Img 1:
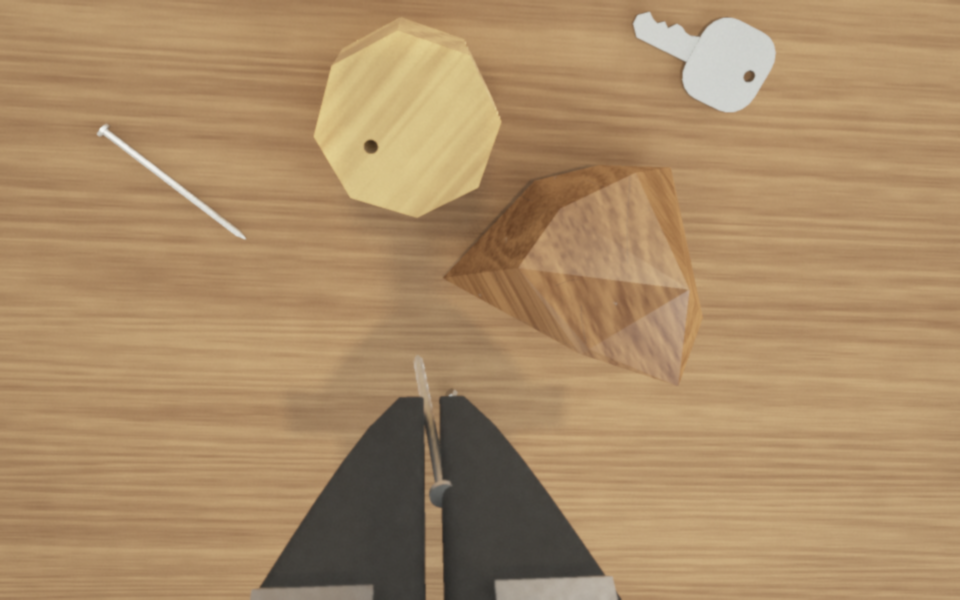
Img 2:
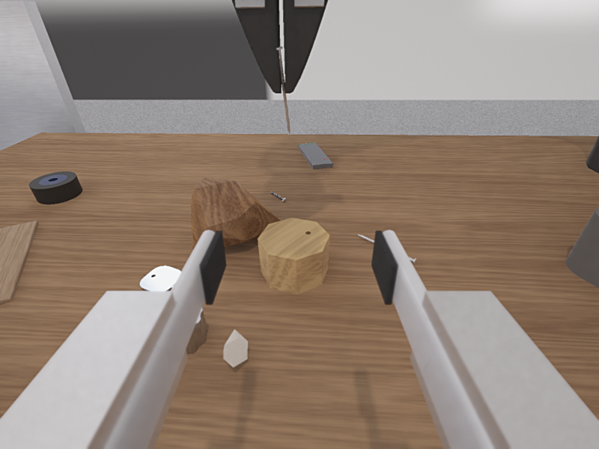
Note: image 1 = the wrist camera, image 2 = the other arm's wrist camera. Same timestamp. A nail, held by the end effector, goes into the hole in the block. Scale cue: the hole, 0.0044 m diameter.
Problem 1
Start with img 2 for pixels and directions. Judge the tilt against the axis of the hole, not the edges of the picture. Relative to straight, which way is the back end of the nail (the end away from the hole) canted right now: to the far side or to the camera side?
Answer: Camera side
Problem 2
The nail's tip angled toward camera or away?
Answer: away
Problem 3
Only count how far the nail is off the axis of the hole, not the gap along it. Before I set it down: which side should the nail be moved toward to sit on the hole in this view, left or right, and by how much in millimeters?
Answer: Right, 12.9 millimeters
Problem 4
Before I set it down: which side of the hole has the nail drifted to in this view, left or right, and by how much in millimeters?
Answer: Left, 12.9 millimeters
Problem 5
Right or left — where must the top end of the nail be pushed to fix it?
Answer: It must be pushed to the right.
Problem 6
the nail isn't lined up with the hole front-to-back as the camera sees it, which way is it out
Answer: back, away from the camera
